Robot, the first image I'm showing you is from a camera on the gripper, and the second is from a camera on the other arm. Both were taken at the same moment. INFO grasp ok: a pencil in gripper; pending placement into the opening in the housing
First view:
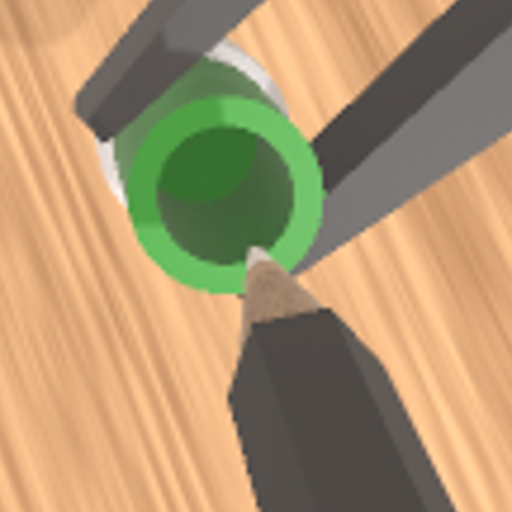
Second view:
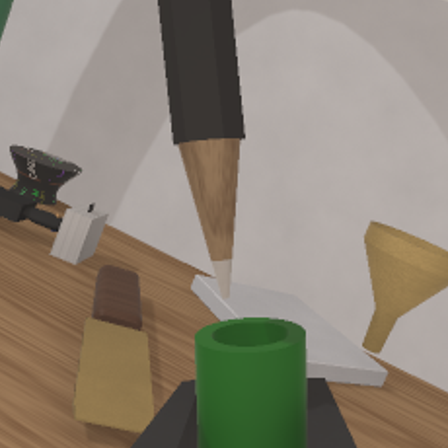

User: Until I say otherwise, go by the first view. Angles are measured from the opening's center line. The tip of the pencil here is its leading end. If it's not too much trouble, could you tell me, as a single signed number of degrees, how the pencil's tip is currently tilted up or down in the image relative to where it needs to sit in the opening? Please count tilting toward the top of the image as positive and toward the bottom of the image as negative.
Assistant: +6°
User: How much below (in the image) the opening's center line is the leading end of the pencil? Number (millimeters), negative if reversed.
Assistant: 3.5
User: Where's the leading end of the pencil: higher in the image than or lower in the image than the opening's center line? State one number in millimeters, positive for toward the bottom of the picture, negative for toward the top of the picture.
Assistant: 3.5
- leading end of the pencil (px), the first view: (254, 252)
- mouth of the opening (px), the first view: (225, 195)
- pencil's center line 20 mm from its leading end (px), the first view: (295, 356)
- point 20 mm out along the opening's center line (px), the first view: (258, 255)
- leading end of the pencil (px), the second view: (225, 298)
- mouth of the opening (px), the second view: (250, 333)
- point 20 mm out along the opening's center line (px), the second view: (248, 202)
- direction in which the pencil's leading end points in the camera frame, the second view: [0.10, 0.99, 0.05]
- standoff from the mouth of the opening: 5.3 mm
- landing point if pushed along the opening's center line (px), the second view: (226, 331)
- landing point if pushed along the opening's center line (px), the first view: (246, 236)
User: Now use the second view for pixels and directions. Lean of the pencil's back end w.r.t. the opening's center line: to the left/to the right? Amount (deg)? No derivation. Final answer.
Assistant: 5° left
